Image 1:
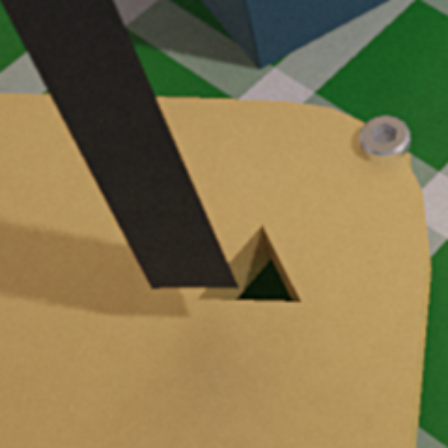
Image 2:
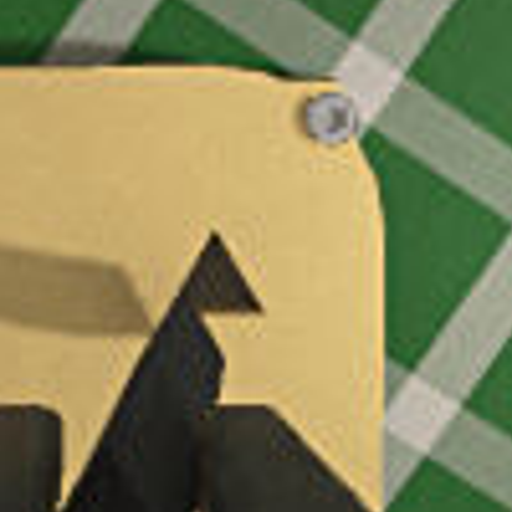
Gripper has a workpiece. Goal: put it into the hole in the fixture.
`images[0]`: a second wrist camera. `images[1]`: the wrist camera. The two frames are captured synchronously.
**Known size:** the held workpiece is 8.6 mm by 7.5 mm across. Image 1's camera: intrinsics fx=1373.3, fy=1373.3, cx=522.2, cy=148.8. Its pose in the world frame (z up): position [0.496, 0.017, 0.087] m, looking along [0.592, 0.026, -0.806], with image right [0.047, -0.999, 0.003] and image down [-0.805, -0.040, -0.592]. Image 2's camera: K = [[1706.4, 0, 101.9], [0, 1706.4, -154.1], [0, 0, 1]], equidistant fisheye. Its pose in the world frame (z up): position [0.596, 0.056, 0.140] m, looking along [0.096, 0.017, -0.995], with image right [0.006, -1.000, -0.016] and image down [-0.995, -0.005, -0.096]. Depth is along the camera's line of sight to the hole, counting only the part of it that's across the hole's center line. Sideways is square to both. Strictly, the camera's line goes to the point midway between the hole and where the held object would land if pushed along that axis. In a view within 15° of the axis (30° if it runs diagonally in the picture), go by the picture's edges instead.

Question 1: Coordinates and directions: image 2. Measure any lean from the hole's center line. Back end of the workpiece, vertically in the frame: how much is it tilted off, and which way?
2°, up
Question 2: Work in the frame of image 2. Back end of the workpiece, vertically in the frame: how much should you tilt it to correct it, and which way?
2°, down
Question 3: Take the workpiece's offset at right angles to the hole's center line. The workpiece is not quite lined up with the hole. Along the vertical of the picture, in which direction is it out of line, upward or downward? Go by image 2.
Downward
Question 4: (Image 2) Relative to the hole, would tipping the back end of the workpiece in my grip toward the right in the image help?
Yes
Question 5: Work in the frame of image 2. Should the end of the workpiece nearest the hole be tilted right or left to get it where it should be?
left
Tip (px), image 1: (200, 266)
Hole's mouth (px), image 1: (253, 274)
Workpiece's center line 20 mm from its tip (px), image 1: (138, 135)
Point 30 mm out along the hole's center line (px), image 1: (198, 90)
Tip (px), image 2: (182, 334)
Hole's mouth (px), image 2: (215, 286)
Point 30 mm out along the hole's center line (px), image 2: (232, 342)
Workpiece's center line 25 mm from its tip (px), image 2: (166, 376)
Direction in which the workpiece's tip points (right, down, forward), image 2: [0.10, 0.14, 0.99]
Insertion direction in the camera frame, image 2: [0.02, 0.10, 1.00]
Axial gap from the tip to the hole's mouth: 7.2 mm
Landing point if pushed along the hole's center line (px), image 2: (180, 321)
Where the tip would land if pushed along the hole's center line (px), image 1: (213, 304)
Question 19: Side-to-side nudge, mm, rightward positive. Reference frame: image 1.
4.7 mm
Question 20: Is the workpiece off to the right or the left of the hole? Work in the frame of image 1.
It's off to the left.
